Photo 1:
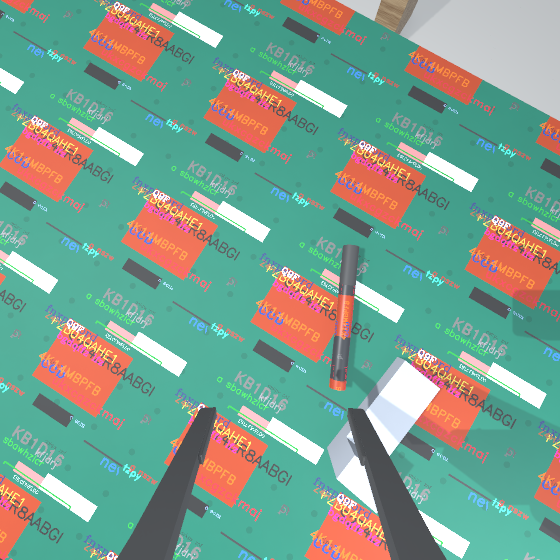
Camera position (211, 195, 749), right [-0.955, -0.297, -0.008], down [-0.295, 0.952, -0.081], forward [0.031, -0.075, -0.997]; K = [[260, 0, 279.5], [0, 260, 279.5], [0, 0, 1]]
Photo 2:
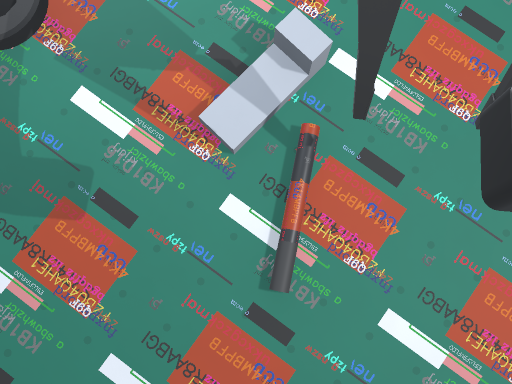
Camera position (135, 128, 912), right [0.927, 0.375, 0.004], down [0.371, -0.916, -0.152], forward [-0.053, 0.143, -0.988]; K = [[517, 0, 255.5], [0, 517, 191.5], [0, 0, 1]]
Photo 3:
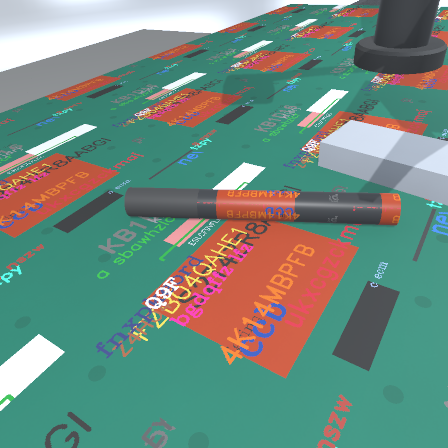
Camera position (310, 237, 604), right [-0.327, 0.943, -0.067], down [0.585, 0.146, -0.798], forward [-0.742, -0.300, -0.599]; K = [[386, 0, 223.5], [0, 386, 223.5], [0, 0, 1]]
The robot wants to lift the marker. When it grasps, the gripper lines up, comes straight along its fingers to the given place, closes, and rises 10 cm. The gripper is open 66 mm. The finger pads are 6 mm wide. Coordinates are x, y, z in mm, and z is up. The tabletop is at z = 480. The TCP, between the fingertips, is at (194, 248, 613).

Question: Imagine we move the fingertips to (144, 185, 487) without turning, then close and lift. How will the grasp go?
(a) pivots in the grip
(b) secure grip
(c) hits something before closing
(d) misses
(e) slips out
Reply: b
